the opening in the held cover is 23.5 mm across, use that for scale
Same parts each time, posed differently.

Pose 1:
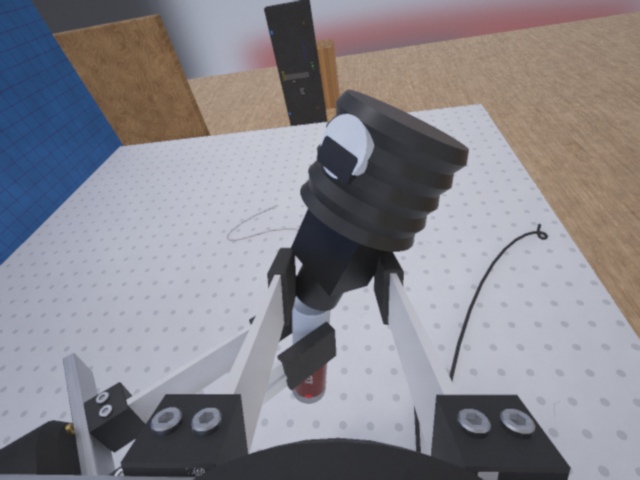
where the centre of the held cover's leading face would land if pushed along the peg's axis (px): (314, 307)

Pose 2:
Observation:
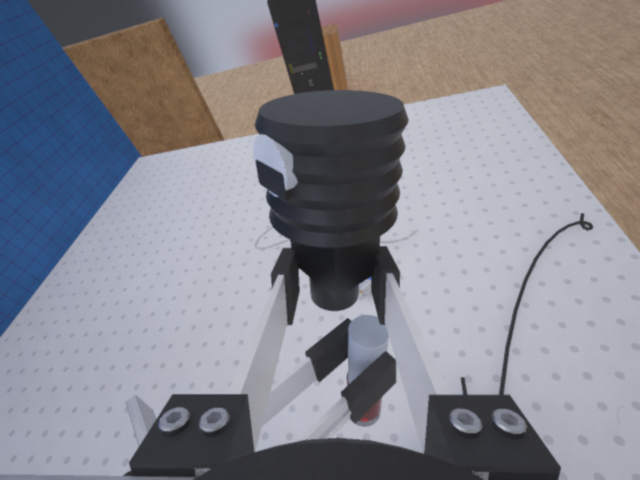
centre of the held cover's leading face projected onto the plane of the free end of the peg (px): (335, 317)

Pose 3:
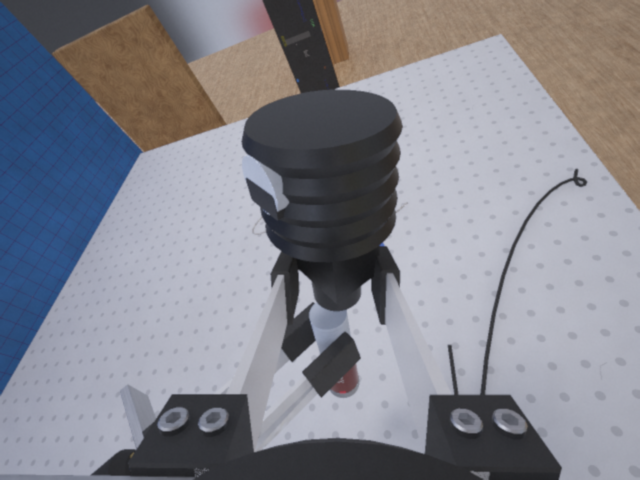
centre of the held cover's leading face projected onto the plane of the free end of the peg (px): (341, 312)

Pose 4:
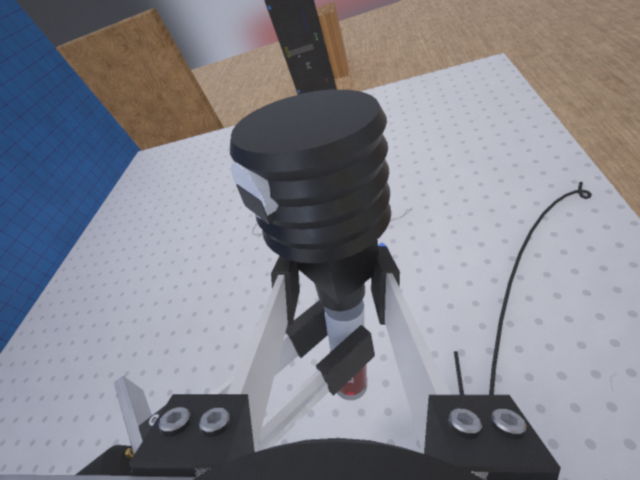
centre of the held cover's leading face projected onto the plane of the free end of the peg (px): (342, 301)

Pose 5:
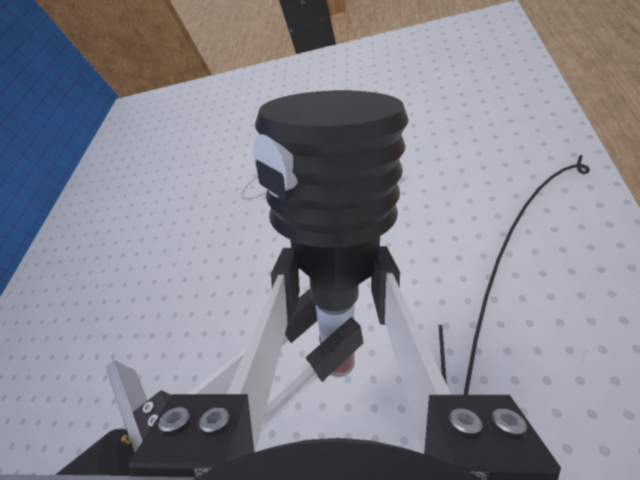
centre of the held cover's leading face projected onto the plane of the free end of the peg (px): (334, 297)

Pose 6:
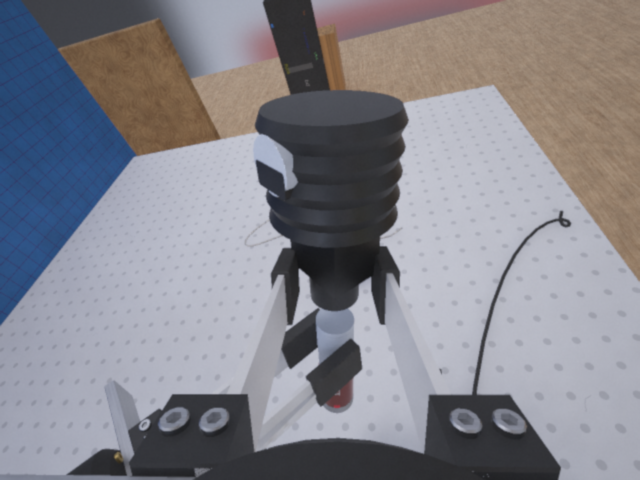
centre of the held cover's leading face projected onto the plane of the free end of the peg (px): (335, 318)

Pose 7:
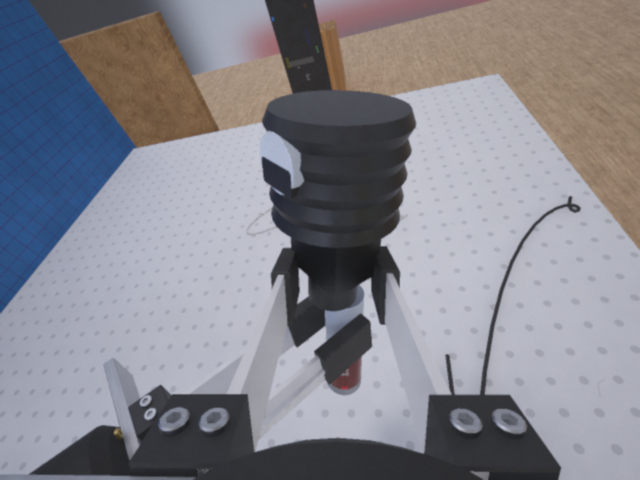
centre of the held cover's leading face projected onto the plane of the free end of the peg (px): (332, 297)

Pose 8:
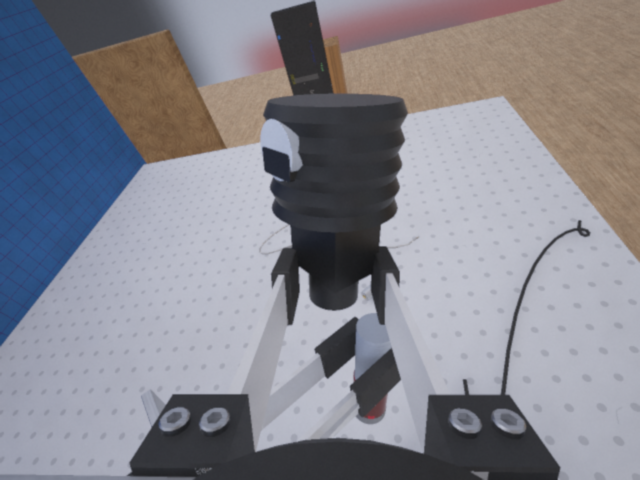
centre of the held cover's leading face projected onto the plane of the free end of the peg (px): (334, 325)
